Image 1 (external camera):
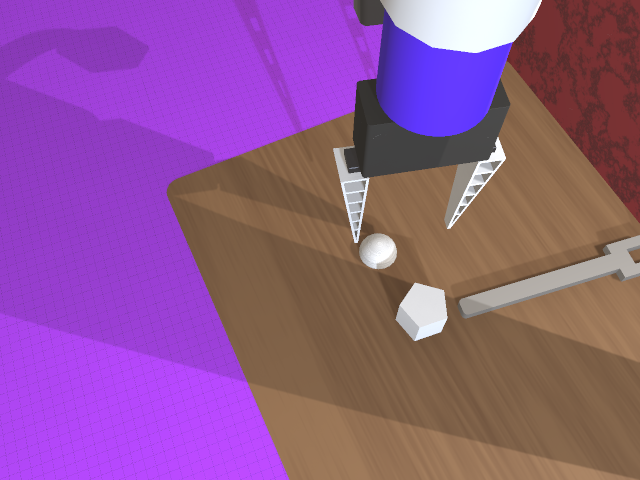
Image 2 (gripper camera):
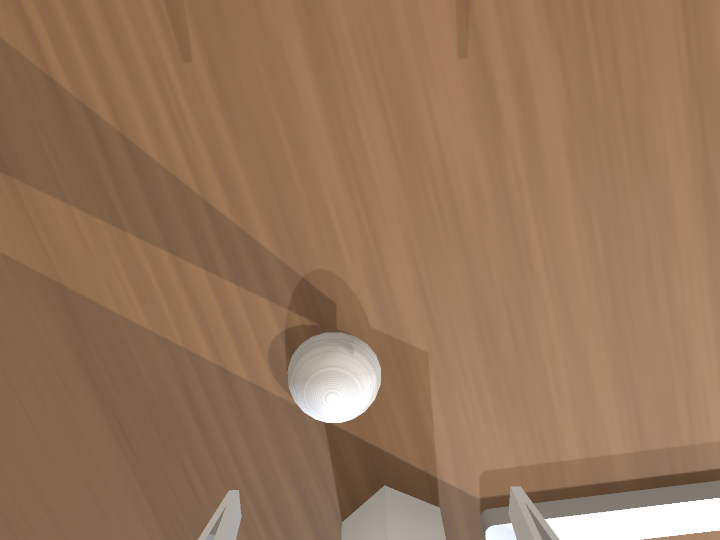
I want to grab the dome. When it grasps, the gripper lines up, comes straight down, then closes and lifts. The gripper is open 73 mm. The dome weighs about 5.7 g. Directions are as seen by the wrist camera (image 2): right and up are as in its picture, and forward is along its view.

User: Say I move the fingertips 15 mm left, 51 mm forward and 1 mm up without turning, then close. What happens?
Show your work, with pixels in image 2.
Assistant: Open fingertips: [228, 441] and [429, 438]
Their height above the table: 4 mm
Way in: clear.
Between the pads: nothing. They close 4 mm to the side of it.
Answer: The fingers miss it, and close on air.

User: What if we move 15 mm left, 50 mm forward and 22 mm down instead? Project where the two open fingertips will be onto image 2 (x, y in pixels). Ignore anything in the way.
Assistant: [228, 507] and [430, 505]

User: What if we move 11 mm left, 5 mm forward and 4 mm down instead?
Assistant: [204, 511] and [465, 508]

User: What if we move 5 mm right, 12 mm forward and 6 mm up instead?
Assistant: [265, 465] and [515, 461]
